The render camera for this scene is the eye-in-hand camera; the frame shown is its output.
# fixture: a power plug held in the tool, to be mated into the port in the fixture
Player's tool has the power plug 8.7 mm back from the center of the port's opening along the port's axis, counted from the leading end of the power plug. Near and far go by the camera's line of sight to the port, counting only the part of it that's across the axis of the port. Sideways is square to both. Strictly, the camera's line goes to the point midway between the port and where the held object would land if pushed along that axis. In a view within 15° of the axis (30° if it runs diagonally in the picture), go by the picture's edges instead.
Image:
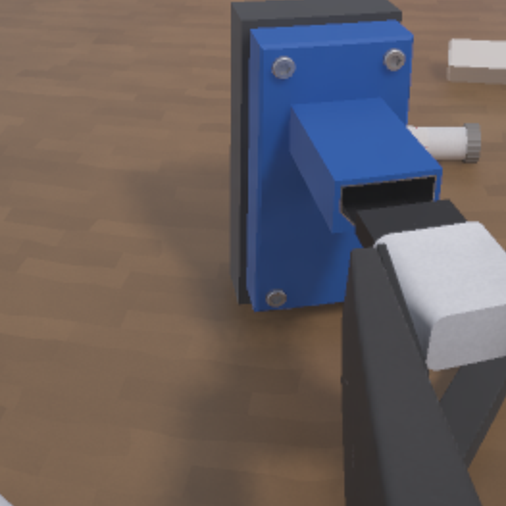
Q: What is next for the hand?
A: It's lined up and straight, so push it straight in.
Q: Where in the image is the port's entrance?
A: (387, 201)
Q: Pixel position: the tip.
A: (401, 222)
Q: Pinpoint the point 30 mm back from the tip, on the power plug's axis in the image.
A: (461, 310)
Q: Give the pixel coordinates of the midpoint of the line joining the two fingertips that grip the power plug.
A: (441, 274)
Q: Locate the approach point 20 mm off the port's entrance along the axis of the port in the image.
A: (422, 252)
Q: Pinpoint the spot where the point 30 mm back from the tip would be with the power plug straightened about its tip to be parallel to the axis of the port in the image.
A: (461, 311)
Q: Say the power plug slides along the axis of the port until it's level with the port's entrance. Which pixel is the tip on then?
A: (387, 201)
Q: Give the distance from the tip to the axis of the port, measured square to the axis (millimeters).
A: 0 mm
